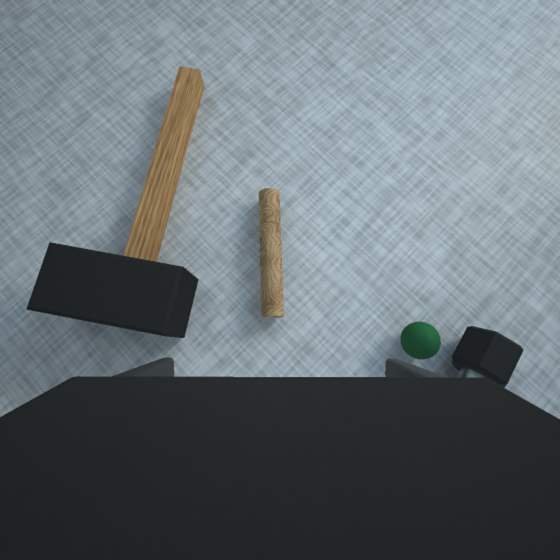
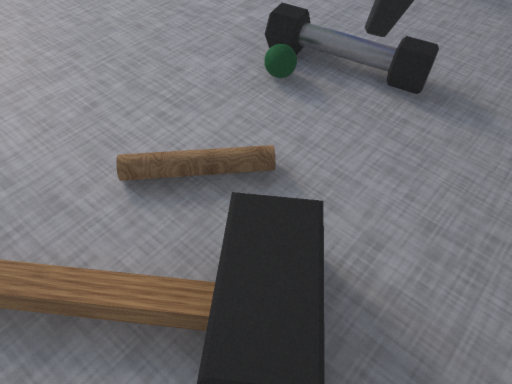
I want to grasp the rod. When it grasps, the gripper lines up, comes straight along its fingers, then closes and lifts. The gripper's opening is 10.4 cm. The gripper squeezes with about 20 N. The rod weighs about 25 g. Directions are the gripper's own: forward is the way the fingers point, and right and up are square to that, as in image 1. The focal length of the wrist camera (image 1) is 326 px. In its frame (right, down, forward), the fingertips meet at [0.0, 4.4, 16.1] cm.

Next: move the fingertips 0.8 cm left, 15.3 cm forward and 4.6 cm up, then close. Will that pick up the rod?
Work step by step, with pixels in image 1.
Open fingertips: [216, 267] and [325, 268]
Their height above the table: 0.8 cm
Way in: clear.
The fingers overlap it by 1.4 cm from their tips.
Width at the pads: 2.0 cm
Once gripped, the pads press on it head-on.
Weight: about 25 g
Center of mass: [270, 252]
The pads can hold that.
Answer: Yes

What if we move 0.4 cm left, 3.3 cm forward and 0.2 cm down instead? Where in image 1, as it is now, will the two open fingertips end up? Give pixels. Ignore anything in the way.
[186, 353] and [360, 353]

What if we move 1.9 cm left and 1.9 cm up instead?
[135, 329] and [347, 330]
